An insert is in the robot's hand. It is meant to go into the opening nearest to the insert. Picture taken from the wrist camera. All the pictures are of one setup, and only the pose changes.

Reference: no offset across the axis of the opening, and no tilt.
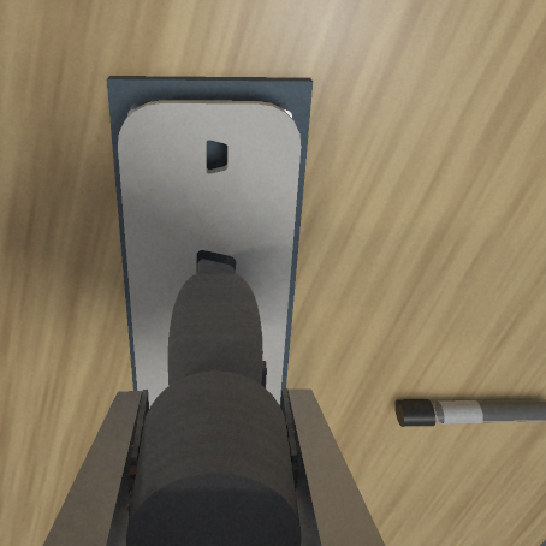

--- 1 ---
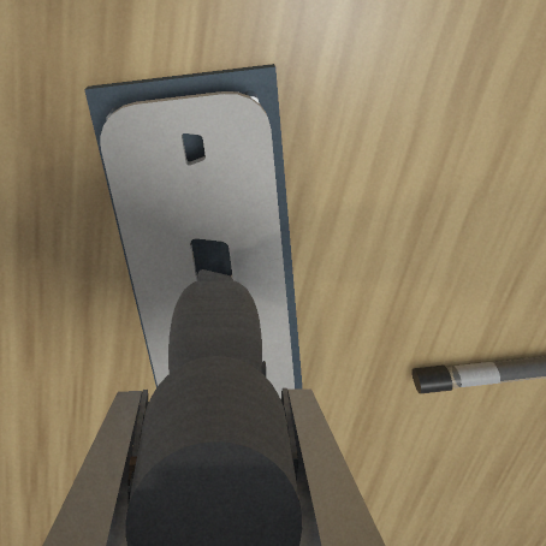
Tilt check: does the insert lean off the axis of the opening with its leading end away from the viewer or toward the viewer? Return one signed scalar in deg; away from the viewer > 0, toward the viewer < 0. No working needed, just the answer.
6
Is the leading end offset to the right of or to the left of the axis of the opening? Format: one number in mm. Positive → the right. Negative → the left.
1.4
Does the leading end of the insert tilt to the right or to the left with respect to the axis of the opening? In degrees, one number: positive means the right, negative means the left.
0
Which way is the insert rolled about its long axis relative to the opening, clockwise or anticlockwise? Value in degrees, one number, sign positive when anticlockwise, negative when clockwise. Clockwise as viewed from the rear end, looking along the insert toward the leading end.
-8
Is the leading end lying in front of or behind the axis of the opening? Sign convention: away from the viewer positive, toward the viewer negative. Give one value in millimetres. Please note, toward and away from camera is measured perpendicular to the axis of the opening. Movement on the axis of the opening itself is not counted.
4.4
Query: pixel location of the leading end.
[215, 296]
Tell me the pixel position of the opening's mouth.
[212, 264]
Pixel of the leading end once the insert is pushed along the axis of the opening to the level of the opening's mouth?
[215, 273]

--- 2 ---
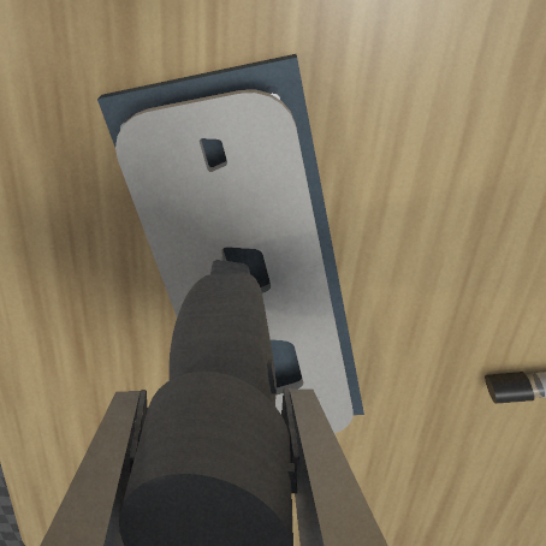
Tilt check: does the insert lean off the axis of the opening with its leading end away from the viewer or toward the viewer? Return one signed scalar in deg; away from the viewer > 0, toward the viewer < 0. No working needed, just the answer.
1
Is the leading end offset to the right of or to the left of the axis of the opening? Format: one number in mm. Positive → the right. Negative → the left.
-4.2
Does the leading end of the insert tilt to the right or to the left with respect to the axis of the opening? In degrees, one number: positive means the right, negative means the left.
1
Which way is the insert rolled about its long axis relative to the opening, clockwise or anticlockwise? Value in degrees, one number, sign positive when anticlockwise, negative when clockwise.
-4
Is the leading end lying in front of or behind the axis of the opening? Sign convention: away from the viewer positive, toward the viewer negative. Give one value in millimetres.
2.9
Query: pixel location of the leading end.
[234, 283]
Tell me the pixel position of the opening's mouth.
[247, 272]
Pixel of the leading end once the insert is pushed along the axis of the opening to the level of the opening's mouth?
[235, 277]
